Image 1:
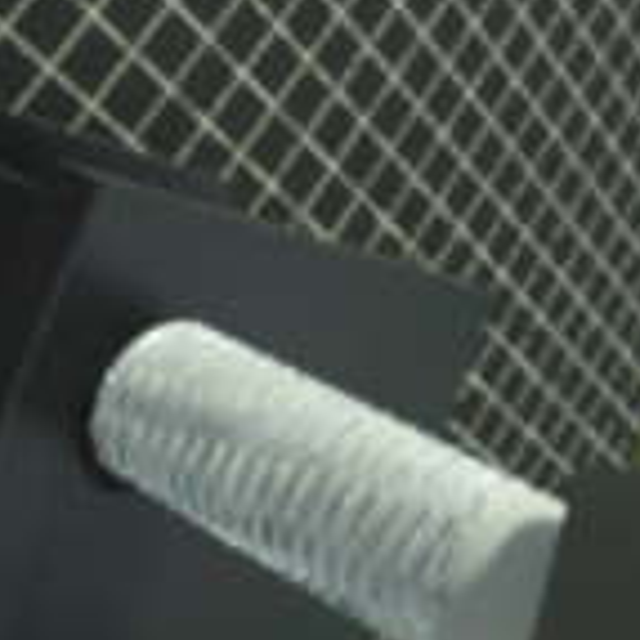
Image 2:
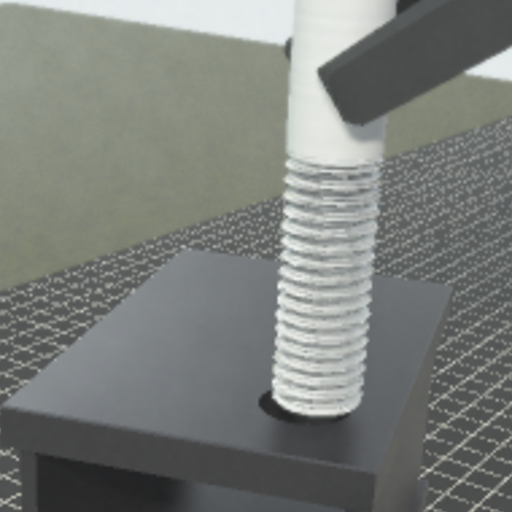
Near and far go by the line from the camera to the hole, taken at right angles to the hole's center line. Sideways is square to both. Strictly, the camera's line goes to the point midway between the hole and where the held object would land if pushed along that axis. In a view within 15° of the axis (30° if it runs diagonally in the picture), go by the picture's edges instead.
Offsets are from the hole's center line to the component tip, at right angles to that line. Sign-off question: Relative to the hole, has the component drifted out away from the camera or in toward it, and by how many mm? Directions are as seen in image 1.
In toward the camera, 2.9 mm
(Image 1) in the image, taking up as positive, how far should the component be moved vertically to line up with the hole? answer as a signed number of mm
-1.5 mm
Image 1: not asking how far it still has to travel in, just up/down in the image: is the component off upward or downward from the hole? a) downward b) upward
b
